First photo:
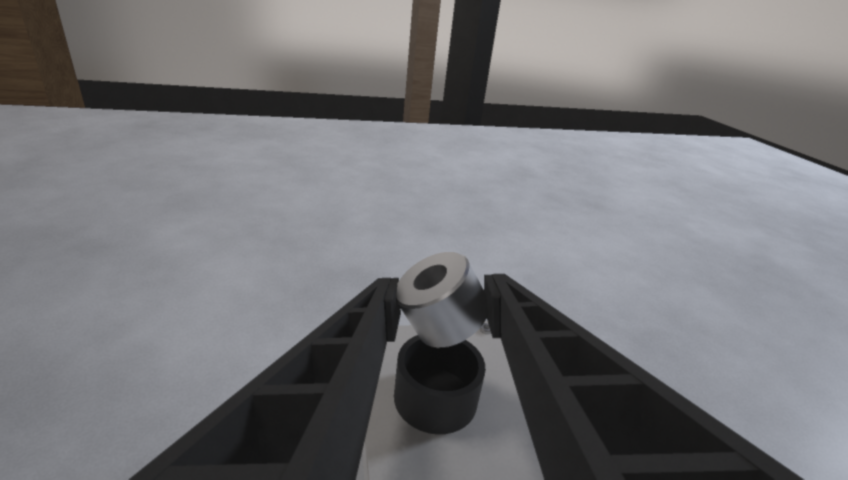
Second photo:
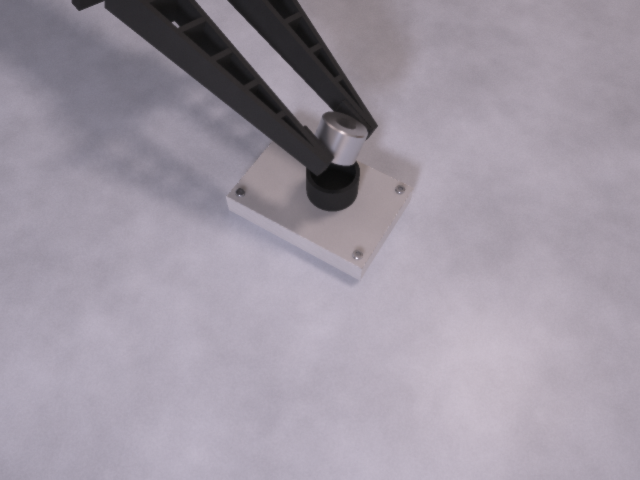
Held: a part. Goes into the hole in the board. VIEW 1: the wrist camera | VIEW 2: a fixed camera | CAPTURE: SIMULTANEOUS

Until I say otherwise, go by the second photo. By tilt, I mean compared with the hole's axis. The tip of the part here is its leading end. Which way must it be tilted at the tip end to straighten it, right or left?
right
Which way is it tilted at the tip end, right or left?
left
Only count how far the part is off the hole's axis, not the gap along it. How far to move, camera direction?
1.5 mm away from the camera.
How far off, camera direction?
1.5 mm too close to the camera.
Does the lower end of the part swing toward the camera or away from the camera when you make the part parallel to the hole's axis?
away
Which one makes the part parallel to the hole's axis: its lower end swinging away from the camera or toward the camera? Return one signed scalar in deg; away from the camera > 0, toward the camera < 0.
26
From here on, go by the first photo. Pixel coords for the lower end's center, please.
(453, 316)
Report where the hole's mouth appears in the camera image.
(441, 361)
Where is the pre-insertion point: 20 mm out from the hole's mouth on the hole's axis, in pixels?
(450, 310)
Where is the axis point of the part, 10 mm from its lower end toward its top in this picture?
(438, 291)
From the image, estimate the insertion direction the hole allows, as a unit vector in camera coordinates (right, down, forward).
[-0.10, 0.86, 0.50]
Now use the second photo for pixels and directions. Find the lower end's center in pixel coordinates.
(333, 151)
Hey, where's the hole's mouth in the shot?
(332, 171)
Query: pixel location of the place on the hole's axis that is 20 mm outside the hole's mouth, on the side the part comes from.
(334, 145)
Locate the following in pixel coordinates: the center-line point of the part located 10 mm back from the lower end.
(341, 133)
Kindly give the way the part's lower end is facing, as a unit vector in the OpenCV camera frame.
[-0.36, 0.77, 0.54]
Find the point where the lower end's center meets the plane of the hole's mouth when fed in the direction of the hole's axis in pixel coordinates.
(332, 173)
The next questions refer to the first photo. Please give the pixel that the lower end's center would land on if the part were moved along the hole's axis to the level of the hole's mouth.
(445, 360)
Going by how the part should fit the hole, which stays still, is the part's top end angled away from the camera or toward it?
The top end is angled 6 degrees toward the camera.
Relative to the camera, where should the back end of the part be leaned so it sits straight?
Away from the camera
